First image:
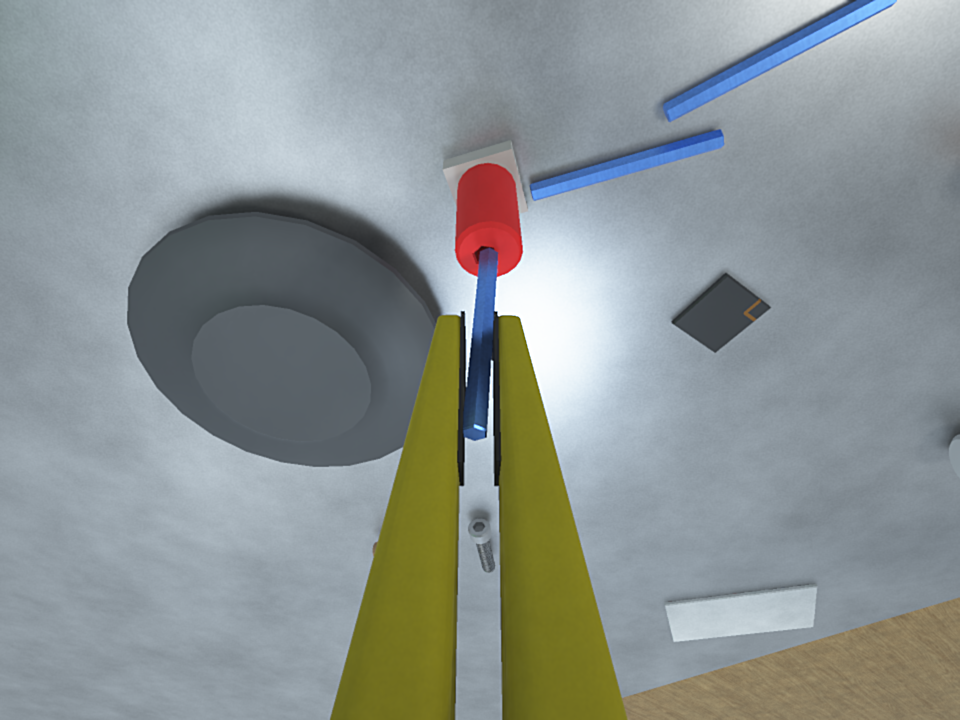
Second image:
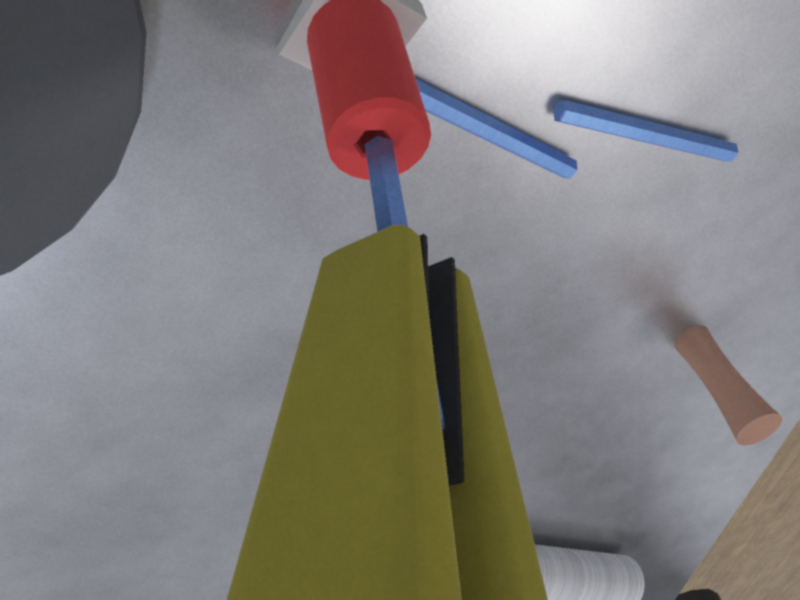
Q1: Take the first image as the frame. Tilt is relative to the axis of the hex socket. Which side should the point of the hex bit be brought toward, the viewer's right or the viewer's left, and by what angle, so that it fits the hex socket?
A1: The viewer's left, 4°

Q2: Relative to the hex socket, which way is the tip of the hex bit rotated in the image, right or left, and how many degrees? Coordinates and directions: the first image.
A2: Right, 4 degrees

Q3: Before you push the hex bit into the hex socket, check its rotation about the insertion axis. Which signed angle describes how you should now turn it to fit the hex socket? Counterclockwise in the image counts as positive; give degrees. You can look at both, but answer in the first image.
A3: +17°

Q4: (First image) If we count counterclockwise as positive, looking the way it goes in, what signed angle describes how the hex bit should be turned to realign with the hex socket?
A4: 17°

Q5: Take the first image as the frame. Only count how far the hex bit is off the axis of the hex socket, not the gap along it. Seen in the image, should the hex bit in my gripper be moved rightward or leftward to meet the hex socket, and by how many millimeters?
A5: Leftward, 1.2 mm

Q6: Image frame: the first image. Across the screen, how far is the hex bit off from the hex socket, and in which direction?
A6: 1.2 mm to the right

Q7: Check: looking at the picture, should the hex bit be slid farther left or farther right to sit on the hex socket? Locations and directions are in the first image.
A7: Farther left
